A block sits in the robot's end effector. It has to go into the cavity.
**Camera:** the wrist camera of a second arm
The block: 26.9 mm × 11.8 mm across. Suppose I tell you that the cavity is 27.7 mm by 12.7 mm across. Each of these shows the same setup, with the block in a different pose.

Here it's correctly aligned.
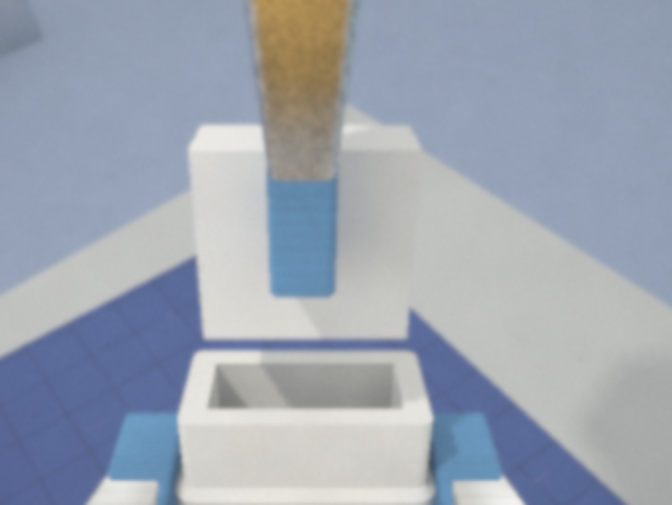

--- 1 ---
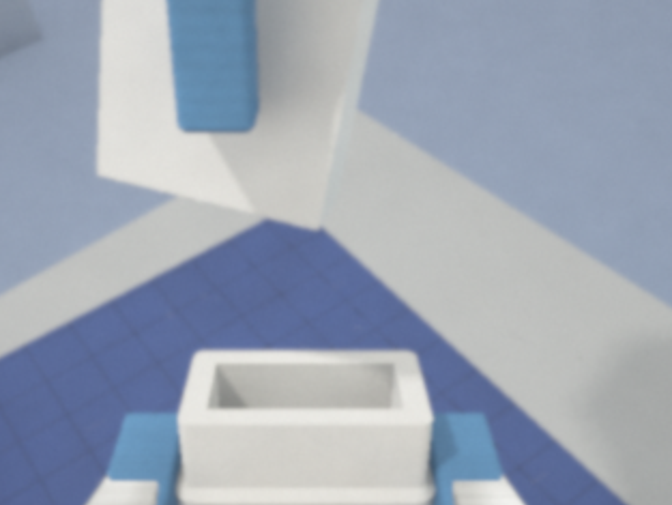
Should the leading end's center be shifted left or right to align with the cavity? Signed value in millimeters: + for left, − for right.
-10.3

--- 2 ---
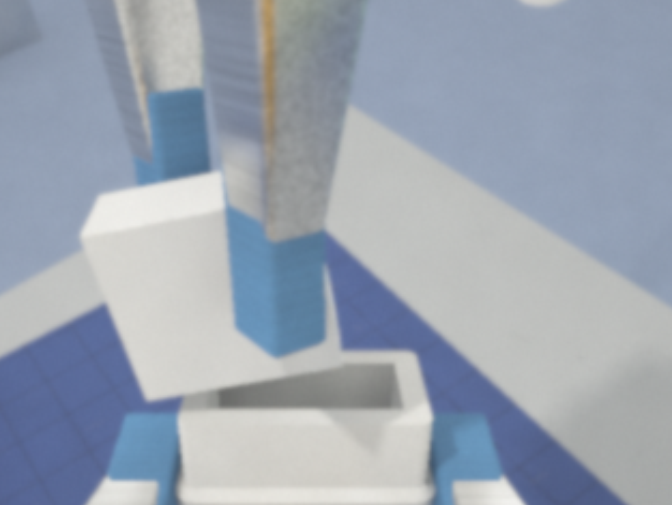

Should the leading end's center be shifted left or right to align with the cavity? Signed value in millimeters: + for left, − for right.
-8.5

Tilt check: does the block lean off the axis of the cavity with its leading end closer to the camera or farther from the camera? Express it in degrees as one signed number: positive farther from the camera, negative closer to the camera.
5

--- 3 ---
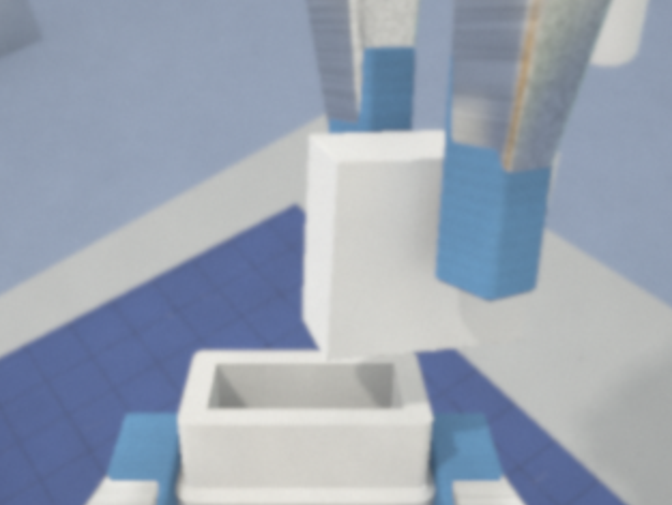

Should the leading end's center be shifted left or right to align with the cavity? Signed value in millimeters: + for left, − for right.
14.4

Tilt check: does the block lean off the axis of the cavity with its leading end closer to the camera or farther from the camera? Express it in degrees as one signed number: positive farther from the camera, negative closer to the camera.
0

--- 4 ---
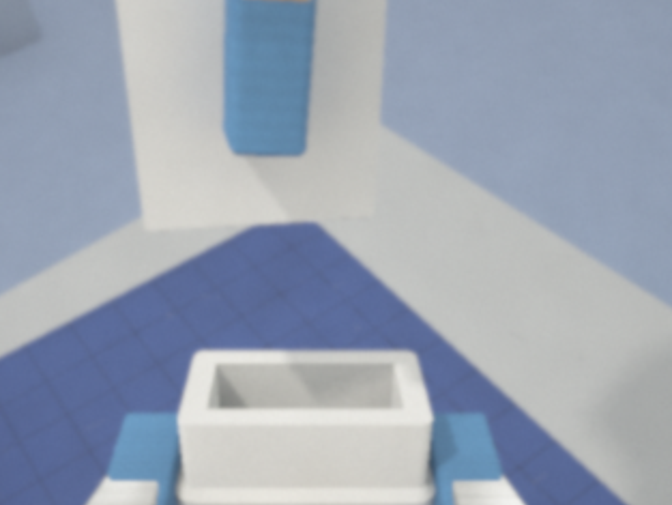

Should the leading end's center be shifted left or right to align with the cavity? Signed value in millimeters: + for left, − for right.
-6.2

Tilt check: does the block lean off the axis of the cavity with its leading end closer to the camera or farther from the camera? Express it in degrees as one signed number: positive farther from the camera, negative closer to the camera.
1

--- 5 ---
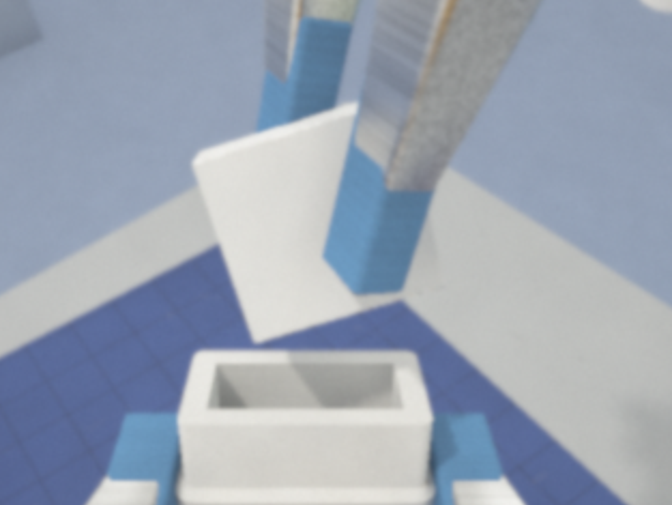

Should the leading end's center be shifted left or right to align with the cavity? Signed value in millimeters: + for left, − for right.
5.5

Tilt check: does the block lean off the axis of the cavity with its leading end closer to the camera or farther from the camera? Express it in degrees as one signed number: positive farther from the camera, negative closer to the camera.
-7
